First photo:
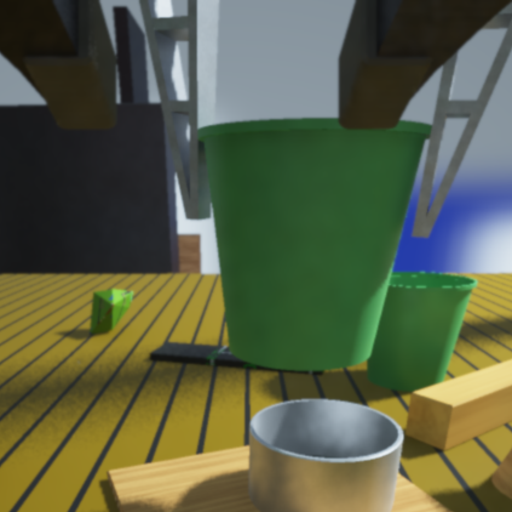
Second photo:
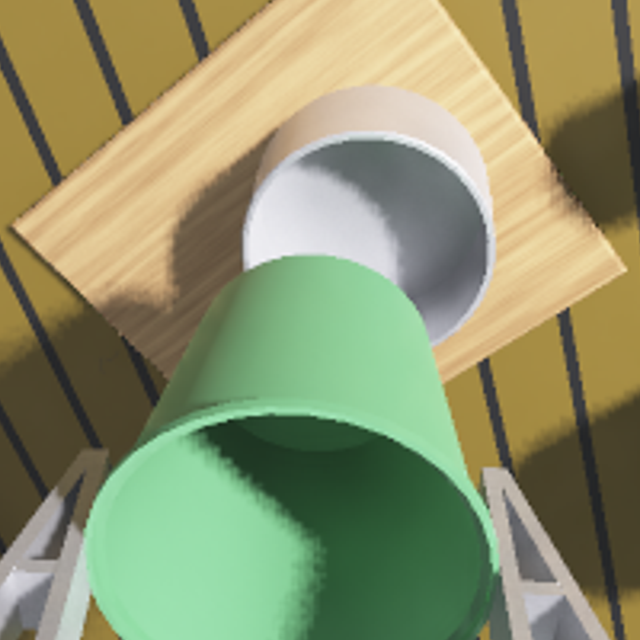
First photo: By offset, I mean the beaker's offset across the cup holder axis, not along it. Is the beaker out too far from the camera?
No

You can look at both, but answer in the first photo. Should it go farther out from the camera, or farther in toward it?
Farther out from the camera, 6 mm.

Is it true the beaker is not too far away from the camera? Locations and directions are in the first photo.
Yes

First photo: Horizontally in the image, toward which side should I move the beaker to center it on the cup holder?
The right.

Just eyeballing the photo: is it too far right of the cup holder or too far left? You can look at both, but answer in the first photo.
It's too far left.
